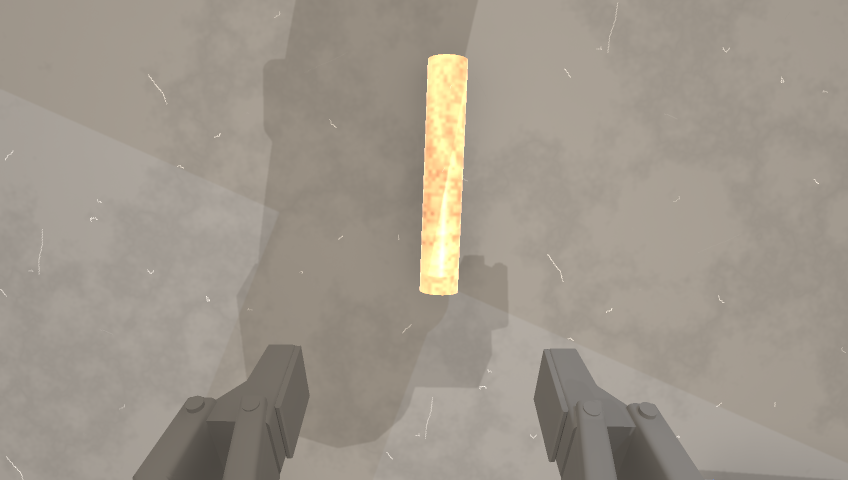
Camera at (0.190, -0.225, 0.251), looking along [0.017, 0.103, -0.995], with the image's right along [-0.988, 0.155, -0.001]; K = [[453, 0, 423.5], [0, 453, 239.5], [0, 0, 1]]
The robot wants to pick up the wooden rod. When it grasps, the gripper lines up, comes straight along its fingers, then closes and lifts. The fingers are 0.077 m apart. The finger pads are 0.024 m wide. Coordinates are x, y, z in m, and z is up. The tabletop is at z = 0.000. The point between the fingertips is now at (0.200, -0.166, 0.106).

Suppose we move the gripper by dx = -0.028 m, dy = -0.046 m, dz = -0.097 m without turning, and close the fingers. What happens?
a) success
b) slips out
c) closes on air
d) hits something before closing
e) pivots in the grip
a

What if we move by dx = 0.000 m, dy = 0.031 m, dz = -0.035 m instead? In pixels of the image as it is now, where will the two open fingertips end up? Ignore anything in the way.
(341, 409) and (526, 412)

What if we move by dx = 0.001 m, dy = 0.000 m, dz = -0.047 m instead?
(331, 329) and (507, 331)

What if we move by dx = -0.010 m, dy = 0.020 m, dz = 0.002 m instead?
(344, 426) and (575, 429)

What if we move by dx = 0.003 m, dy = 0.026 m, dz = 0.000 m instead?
(310, 446) and (538, 449)

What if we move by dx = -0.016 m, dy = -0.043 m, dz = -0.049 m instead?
(355, 224) and (534, 226)

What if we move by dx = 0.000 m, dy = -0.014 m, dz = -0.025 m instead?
(316, 312) and (517, 315)

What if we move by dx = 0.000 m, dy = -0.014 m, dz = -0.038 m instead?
(323, 302) and (510, 304)

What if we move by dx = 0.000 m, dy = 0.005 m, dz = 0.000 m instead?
(308, 386) and (540, 390)
